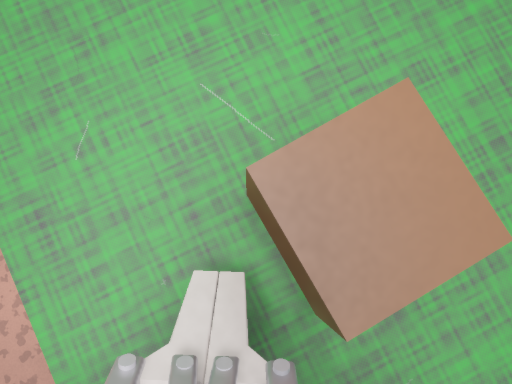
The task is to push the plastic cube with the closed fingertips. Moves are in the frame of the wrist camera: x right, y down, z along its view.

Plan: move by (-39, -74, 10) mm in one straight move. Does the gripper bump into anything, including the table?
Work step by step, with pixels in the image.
Path of the gripper's tip: (218, 290) to (122, 99)
Height above the table: 18 mm to 18 mm
Nothing is in the way.
Answer: No

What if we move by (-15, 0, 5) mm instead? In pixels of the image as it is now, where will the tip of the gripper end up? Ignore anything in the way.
(180, 288)
